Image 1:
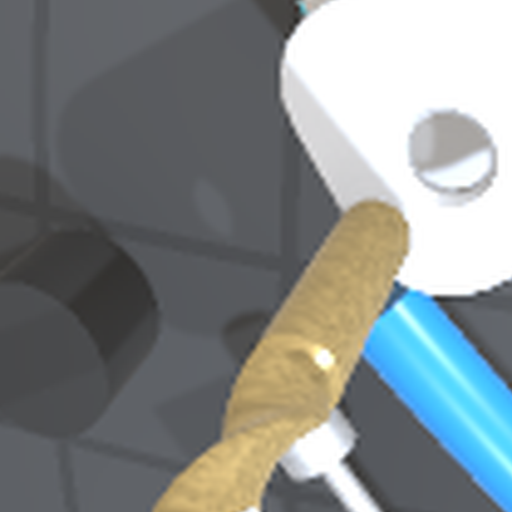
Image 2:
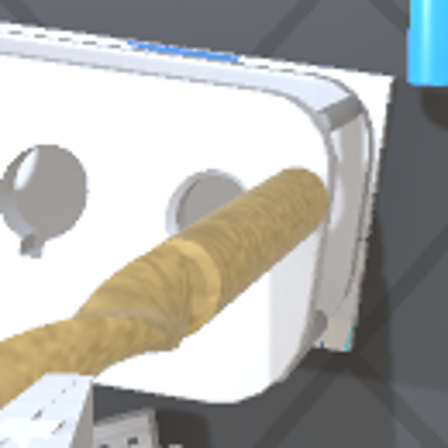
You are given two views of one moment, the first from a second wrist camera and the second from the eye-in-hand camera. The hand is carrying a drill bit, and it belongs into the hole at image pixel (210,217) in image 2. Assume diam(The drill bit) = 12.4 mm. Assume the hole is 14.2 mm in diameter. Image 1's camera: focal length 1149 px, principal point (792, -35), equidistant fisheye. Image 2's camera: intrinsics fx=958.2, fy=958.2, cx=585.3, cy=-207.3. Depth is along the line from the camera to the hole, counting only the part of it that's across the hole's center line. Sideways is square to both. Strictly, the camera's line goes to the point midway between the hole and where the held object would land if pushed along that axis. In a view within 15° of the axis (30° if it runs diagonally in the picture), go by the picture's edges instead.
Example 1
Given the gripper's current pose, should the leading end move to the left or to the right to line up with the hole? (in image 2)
Left

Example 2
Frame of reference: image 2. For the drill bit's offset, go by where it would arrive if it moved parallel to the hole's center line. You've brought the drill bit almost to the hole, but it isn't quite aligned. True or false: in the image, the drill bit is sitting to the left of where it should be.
False

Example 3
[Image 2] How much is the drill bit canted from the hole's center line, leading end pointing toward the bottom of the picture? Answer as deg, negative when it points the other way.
0

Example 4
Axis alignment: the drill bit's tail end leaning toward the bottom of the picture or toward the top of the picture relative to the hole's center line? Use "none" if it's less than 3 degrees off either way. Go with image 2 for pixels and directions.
none

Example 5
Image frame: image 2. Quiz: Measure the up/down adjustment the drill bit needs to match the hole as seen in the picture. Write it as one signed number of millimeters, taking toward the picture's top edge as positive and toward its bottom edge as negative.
-3.6 mm

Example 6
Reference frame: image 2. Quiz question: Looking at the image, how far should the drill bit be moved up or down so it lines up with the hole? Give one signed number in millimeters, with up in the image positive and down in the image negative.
-3.6 mm
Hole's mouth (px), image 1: (446, 157)
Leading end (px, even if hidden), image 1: (377, 232)
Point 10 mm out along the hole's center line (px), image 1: (435, 179)
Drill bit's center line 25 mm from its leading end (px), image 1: (339, 298)
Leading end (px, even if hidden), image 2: (297, 201)
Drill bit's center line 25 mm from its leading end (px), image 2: (242, 240)
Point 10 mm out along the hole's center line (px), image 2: (185, 232)
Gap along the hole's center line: 2.2 mm
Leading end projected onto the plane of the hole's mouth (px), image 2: (301, 198)
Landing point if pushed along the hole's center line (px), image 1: (380, 227)

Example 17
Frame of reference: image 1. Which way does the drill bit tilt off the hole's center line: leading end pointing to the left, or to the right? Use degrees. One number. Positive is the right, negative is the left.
0
